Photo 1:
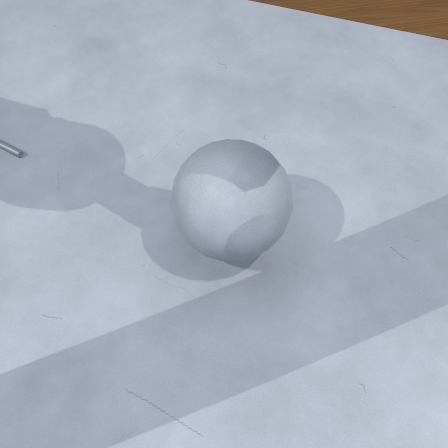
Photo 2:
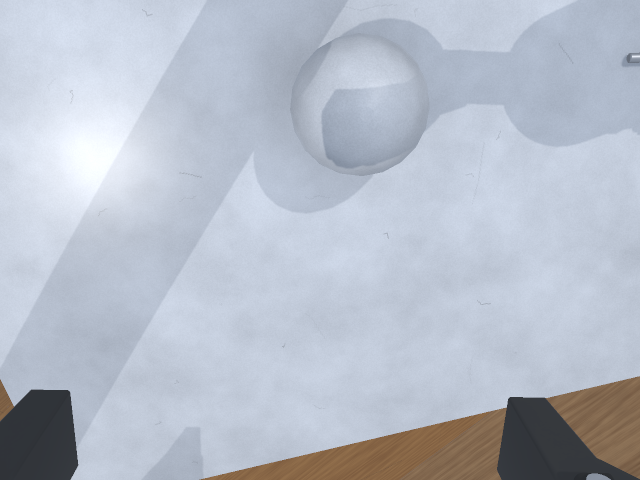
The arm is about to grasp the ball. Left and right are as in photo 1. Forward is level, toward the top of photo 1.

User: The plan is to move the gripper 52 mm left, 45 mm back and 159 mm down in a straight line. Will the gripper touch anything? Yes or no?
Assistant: No
